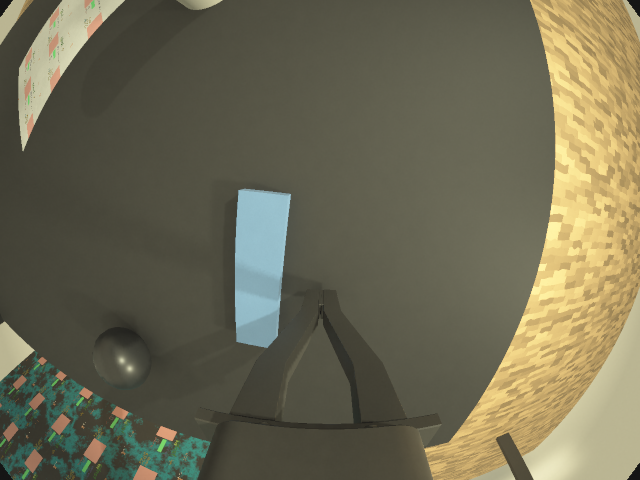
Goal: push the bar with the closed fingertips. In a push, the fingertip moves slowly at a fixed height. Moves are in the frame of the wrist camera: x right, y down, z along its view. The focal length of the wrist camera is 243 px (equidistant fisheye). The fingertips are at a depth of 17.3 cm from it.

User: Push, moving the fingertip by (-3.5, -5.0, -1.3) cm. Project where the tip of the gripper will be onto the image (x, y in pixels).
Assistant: (268, 227)

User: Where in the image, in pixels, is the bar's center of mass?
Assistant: (258, 276)

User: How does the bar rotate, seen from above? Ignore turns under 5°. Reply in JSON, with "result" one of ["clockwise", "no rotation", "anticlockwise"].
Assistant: {"result": "anticlockwise"}
